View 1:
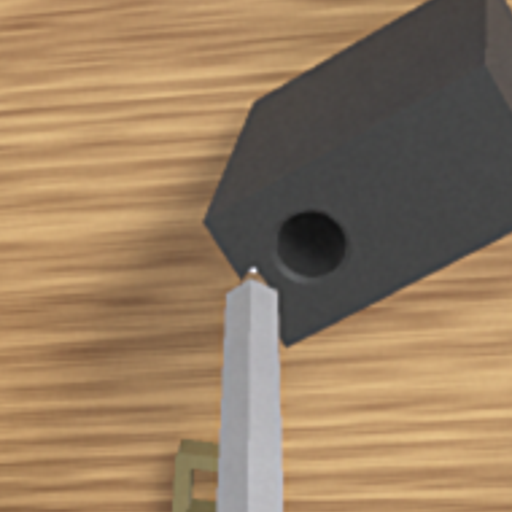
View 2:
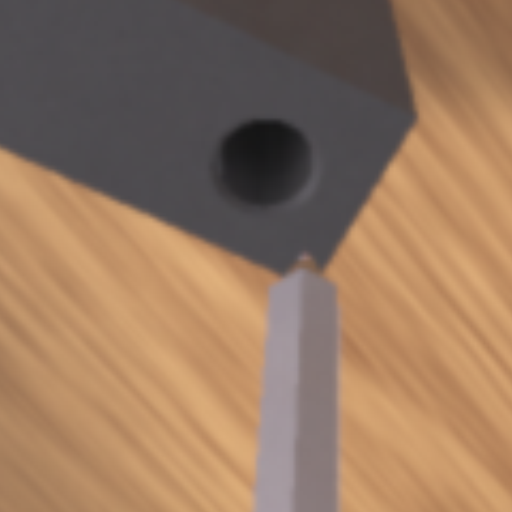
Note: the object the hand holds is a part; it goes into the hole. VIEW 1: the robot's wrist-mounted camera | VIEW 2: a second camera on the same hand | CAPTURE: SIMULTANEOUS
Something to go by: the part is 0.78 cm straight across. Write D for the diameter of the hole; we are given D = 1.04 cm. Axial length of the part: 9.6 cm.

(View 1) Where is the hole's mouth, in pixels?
(310, 246)
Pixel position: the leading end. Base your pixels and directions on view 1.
(252, 271)
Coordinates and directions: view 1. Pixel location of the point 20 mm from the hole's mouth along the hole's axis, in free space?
(295, 303)
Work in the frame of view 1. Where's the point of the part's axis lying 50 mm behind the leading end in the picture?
(251, 440)
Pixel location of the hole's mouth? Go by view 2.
(266, 166)
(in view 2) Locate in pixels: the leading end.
(305, 257)
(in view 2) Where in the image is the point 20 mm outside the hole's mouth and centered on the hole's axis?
(274, 254)
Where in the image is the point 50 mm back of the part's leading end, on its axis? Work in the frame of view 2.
(297, 482)
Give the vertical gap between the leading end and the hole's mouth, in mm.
9 mm
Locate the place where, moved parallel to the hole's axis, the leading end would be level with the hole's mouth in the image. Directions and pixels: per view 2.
(301, 217)
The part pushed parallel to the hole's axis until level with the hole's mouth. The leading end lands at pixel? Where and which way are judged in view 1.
(260, 246)
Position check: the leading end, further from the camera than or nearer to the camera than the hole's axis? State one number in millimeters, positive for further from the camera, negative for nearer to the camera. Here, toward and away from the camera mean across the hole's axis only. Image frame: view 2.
7
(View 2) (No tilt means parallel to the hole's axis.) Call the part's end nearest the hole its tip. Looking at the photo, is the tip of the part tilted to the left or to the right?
To the right.
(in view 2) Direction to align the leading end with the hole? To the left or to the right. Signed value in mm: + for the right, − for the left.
-3
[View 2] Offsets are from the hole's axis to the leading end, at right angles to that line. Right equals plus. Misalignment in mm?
3 mm
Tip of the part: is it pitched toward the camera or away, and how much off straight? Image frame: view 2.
Away, 6.3°
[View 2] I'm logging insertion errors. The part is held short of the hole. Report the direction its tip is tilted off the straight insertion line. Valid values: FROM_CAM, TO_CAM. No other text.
FROM_CAM
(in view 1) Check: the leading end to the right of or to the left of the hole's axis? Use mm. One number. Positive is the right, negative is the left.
-7
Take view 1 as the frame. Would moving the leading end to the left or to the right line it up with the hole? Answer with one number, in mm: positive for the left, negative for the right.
-7
